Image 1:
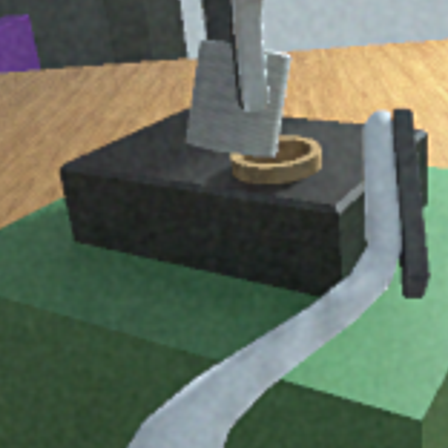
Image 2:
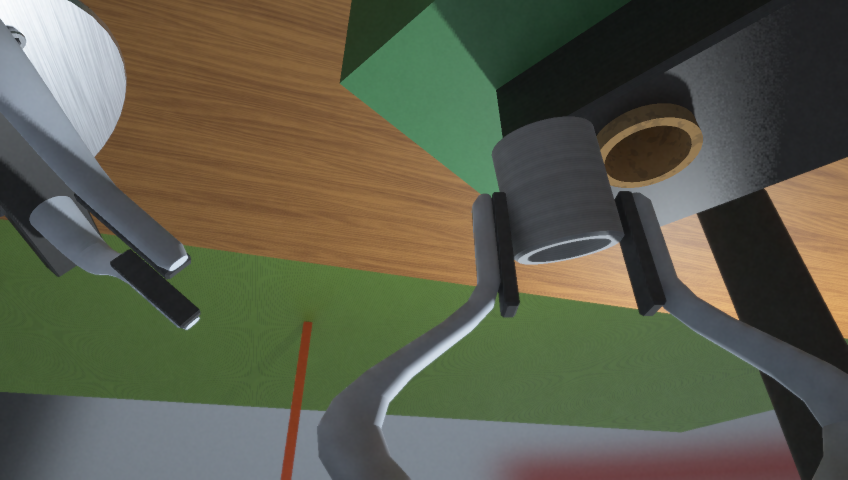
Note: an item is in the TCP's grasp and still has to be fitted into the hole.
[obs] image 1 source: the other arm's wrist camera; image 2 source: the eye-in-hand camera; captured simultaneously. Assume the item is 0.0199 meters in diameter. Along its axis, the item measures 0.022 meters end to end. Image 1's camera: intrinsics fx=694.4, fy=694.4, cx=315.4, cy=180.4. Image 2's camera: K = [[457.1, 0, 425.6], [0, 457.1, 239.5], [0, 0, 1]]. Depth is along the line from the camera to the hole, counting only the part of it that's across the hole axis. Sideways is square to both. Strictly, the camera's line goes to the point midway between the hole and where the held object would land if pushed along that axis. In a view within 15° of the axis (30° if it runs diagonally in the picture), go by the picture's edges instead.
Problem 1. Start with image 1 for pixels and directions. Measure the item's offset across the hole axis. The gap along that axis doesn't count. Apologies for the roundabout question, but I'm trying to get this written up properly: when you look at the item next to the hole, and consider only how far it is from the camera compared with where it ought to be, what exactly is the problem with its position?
It's too close to the camera

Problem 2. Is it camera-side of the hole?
Yes.

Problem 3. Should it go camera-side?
No.

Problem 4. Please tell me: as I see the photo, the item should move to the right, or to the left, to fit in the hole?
To the right

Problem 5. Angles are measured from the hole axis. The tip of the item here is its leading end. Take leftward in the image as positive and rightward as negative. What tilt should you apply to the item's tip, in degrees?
-15°

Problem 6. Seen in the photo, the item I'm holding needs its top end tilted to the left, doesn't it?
Yes

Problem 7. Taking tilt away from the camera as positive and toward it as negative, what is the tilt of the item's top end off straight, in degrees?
+13°
